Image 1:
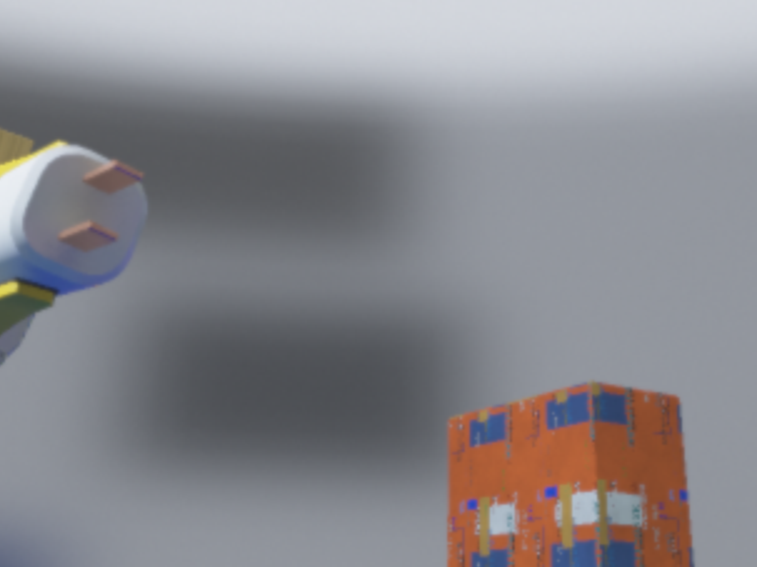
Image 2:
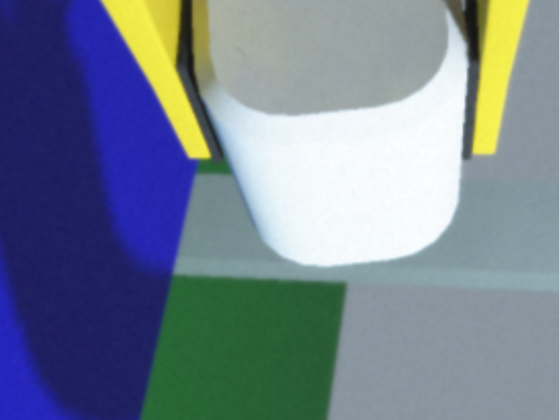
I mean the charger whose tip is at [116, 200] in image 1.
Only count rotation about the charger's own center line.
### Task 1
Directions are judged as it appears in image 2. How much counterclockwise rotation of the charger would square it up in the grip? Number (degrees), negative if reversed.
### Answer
-6

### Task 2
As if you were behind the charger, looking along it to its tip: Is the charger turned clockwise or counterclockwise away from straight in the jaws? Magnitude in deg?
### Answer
counterclockwise, 6°

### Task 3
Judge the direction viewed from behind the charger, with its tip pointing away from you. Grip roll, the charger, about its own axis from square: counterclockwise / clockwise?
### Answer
counterclockwise

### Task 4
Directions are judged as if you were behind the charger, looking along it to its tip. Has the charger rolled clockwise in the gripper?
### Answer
no
